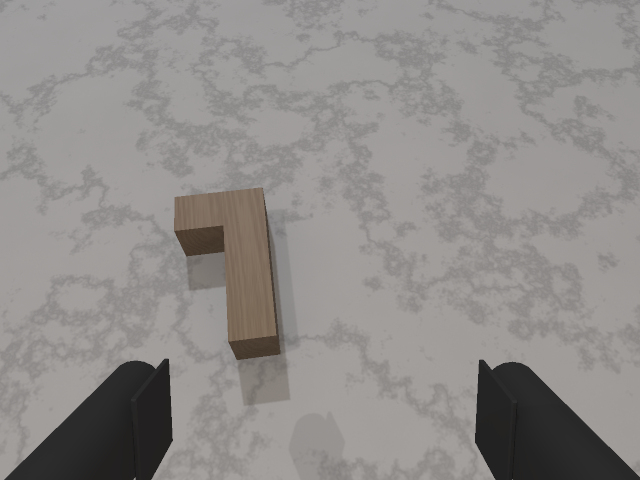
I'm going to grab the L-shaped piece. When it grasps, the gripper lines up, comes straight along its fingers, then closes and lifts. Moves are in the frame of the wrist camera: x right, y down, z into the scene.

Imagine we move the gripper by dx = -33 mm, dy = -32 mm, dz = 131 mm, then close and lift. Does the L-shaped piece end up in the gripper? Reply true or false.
true

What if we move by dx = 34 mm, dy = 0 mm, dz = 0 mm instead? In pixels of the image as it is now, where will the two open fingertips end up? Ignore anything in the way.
(302, 399) and (607, 401)

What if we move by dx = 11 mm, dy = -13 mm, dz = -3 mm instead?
(212, 354) and (524, 355)
